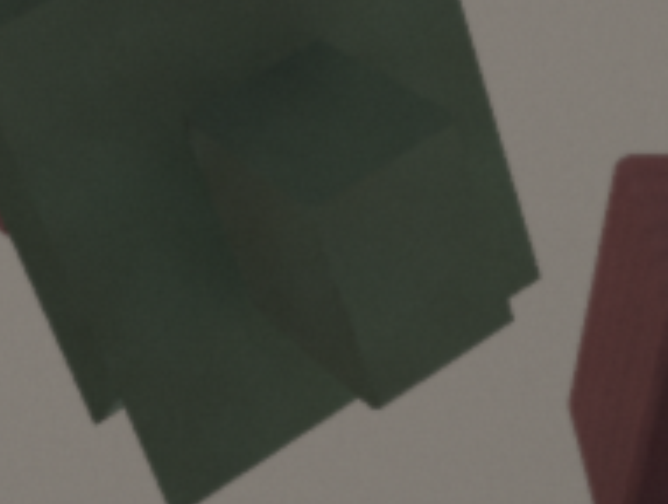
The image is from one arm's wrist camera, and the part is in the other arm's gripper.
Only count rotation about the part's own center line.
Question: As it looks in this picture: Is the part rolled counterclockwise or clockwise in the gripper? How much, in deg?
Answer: Clockwise, 28.0 degrees

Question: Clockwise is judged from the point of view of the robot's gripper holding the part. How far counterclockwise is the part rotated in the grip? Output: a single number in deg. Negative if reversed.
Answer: 28.0

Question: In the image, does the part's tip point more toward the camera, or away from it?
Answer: Toward

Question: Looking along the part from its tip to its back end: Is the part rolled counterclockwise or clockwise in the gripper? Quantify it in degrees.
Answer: Clockwise, 28.0 degrees
